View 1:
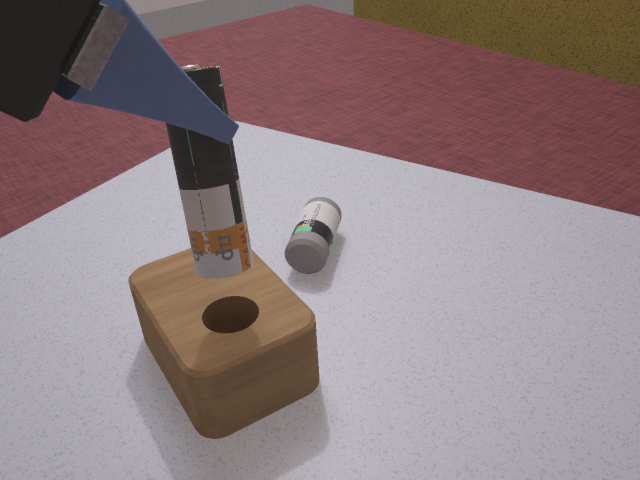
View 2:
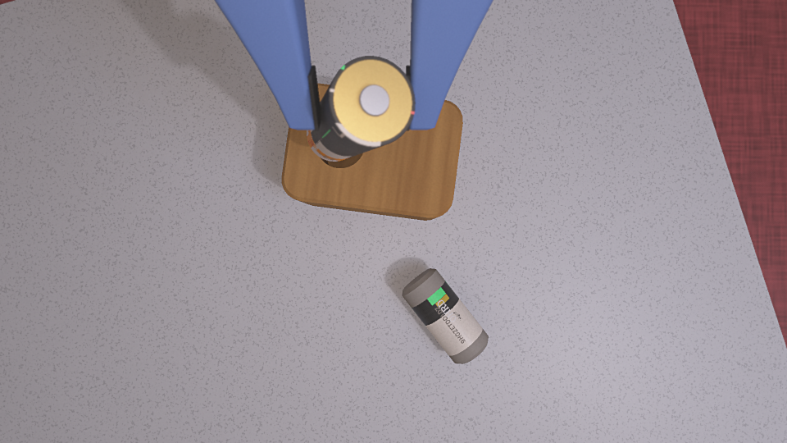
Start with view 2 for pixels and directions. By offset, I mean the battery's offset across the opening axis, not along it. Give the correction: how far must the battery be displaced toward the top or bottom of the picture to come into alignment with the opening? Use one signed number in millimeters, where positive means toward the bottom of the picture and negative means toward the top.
-0.9 mm
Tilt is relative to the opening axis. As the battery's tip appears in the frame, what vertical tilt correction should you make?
Tip tilted down
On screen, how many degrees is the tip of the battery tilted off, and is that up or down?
7°, up
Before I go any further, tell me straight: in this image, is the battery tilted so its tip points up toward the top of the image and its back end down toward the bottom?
Yes
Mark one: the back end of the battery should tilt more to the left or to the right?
left
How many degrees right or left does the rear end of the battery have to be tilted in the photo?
16° left.
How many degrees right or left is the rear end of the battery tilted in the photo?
16° right.
